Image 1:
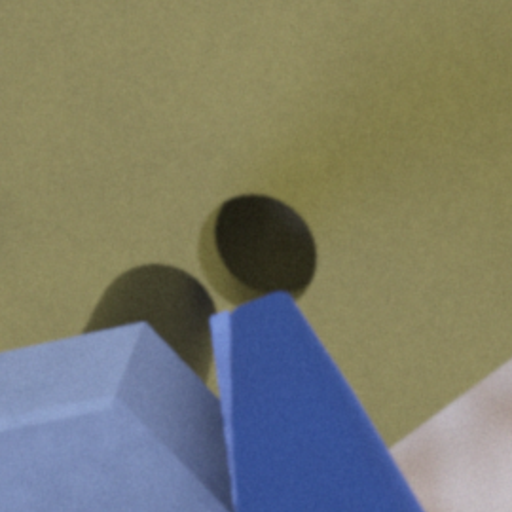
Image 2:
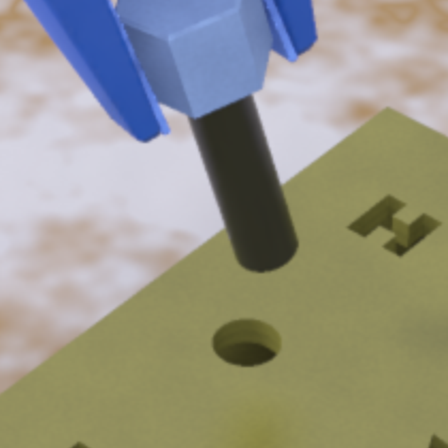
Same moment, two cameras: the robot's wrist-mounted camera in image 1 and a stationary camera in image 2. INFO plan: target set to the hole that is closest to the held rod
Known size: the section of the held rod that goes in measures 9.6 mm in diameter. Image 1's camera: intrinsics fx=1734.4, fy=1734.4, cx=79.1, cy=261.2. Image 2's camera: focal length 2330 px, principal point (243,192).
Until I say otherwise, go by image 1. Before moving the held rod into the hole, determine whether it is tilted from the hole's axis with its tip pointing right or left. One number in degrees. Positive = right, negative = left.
-14

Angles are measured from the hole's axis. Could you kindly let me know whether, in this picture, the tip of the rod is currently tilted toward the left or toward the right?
The tip is tilted toward the left.

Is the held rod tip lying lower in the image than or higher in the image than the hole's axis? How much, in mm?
Lower, 0.6 mm

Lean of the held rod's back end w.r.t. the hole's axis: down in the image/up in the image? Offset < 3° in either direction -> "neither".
Up

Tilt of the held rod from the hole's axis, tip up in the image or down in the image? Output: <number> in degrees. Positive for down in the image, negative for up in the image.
+6
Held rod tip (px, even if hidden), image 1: (157,321)
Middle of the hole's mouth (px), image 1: (256,253)
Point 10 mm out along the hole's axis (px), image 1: (222,289)
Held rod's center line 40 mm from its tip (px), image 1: (93,492)
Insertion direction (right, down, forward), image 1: [0.36, -0.29, 0.88]
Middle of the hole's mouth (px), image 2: (247,342)
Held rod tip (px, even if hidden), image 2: (267,251)
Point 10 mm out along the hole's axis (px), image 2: (247,293)
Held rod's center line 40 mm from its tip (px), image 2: (204,59)
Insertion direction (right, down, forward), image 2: [-0.01, 0.77, 0.63]
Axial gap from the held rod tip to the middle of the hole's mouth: 17.4 mm
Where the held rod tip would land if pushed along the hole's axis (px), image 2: (266,338)
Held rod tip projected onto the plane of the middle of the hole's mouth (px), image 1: (222,256)
